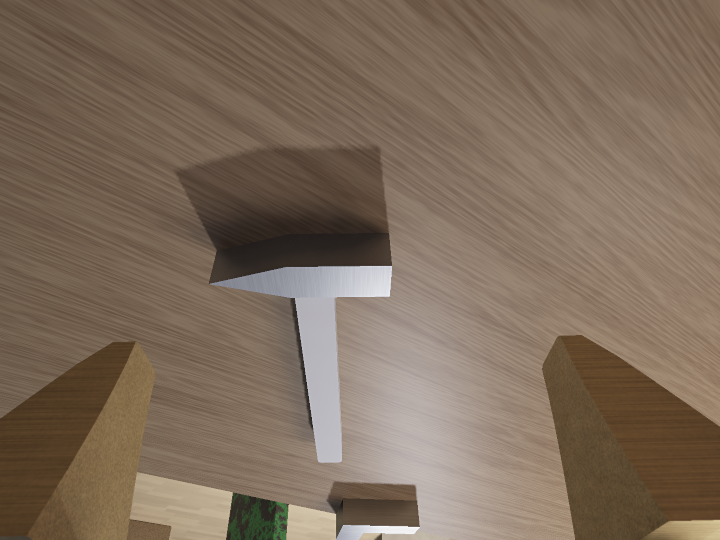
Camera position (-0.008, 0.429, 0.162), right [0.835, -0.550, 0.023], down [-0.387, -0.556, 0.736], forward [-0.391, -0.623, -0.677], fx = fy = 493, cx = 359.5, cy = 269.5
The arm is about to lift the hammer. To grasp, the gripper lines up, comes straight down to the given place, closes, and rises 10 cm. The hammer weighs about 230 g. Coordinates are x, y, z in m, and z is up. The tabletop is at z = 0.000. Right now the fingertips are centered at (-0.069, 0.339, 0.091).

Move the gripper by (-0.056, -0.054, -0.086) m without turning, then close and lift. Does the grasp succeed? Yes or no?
Yes

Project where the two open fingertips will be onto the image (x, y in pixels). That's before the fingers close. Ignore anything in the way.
(207, 292) and (421, 289)

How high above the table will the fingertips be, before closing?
0.006 m

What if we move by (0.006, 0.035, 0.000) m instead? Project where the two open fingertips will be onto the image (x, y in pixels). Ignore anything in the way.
(25, 272) and (524, 266)

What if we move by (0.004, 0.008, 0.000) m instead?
(129, 336) and (555, 330)
